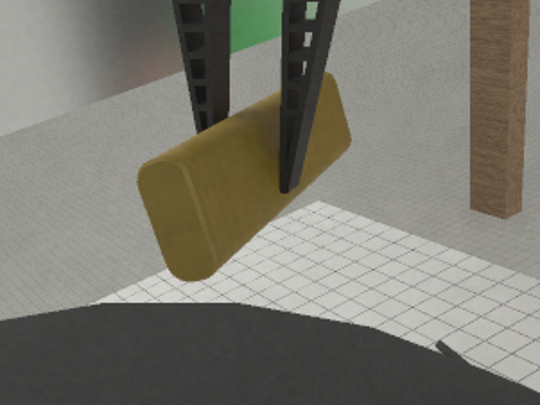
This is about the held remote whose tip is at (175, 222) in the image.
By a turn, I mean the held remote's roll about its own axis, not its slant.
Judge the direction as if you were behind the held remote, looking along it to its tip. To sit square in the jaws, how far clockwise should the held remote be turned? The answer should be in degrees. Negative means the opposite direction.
-20
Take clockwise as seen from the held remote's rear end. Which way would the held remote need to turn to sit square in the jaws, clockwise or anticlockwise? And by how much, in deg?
anticlockwise, 20°
